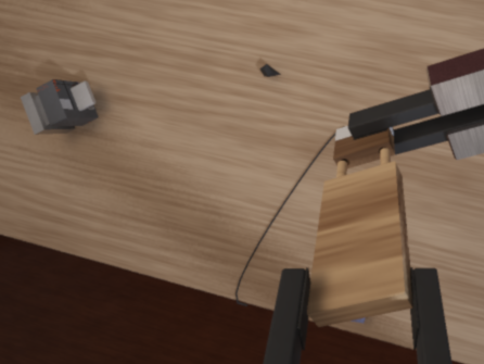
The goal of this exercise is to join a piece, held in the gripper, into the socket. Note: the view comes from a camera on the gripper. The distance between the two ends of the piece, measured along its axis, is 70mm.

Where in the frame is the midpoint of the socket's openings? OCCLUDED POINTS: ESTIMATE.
[363, 156]
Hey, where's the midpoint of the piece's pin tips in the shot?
[363, 157]
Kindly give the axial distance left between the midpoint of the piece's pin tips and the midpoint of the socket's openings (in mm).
12.0
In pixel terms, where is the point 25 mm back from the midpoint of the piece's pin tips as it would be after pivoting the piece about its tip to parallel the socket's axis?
[362, 199]
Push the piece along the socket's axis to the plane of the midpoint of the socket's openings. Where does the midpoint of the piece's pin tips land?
[363, 140]
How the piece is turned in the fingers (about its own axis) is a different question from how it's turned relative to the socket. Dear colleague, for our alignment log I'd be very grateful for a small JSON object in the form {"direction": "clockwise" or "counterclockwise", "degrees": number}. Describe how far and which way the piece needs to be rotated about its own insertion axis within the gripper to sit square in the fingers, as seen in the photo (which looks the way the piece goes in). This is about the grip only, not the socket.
{"direction": "clockwise", "degrees": 21}
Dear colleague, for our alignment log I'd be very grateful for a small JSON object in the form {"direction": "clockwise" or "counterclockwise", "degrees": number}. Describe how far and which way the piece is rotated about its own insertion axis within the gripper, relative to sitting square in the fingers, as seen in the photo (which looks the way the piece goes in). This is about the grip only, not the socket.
{"direction": "counterclockwise", "degrees": 21}
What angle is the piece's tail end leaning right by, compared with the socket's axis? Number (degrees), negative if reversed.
0
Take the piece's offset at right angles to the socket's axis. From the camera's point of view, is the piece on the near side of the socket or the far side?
The near side.
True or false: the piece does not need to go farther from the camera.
False
